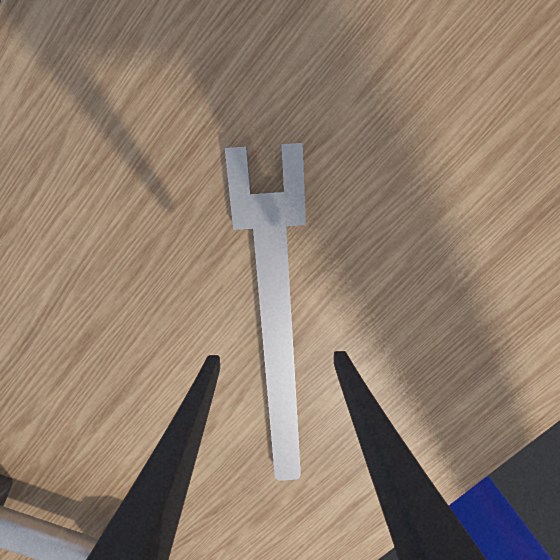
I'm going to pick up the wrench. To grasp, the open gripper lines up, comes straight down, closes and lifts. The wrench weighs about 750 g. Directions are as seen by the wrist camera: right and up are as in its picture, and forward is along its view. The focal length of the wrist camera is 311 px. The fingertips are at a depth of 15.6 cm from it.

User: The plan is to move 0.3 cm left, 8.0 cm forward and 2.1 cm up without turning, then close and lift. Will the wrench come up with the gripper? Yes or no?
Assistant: Yes

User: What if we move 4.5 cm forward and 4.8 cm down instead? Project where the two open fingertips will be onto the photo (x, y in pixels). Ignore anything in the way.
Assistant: (232, 418) and (321, 415)

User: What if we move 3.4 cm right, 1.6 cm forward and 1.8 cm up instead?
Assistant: (287, 321) and (389, 318)

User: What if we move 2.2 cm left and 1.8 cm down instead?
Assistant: (175, 397) and (289, 393)

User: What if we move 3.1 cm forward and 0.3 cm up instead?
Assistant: (230, 342) and (324, 339)
